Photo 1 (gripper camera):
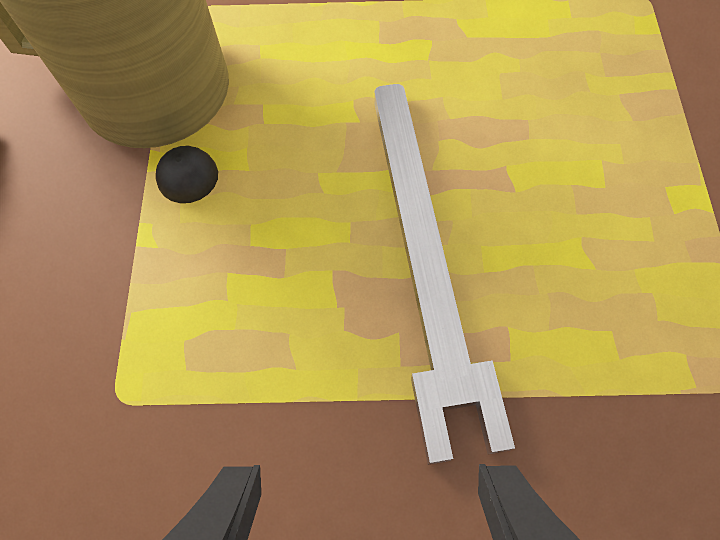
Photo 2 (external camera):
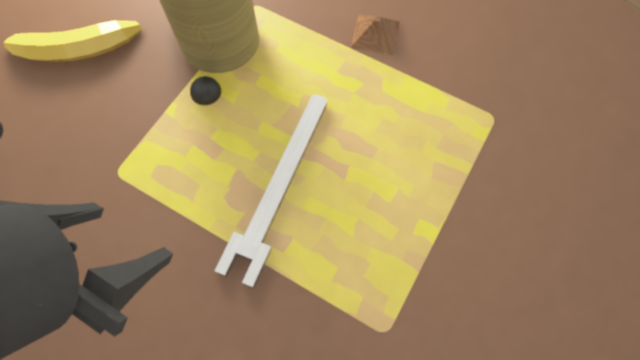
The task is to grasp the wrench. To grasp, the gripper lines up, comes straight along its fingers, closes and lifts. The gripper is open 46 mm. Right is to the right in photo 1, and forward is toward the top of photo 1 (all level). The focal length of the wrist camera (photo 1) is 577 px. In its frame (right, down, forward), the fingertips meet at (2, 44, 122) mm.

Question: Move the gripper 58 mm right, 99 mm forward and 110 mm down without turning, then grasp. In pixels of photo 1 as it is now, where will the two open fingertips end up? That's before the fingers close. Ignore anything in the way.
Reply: (444, 263) and (545, 262)

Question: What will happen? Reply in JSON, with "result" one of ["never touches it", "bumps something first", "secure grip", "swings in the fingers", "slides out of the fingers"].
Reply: {"result": "bumps something first"}

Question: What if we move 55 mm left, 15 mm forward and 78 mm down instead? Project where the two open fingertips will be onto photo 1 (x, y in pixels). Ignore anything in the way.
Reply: (146, 446) and (277, 445)

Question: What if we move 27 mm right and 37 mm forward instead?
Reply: (384, 312) and (578, 311)
